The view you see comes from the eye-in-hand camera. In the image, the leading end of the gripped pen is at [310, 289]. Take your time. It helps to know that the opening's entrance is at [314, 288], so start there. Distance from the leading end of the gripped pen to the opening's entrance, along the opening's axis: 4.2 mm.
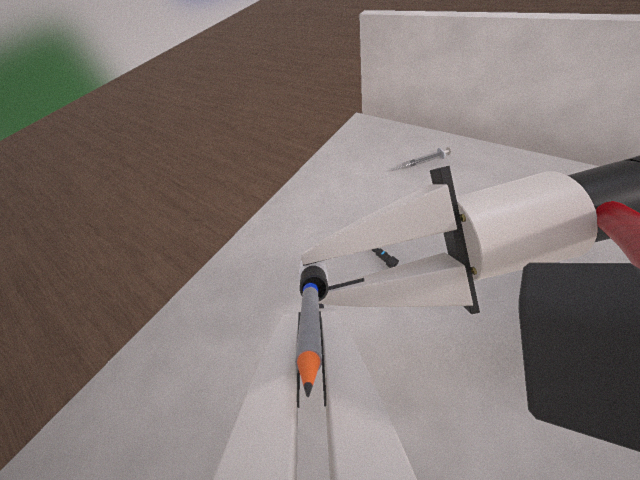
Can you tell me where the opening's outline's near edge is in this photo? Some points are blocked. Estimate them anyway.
[313, 276]
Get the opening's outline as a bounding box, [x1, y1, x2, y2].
[301, 276, 326, 300]
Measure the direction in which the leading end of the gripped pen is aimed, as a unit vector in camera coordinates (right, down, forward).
[-0.03, -0.14, 0.99]
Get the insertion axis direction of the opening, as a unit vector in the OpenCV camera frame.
[-0.05, -0.16, 0.99]
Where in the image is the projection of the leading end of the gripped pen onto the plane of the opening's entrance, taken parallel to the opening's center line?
[310, 287]
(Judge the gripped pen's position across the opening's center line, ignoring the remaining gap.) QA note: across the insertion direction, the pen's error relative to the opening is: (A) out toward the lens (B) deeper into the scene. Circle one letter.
A
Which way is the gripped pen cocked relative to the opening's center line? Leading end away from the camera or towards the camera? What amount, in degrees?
away, 1 deg
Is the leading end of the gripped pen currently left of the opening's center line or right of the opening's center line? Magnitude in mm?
left, 2.3 mm
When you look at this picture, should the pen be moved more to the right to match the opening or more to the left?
right
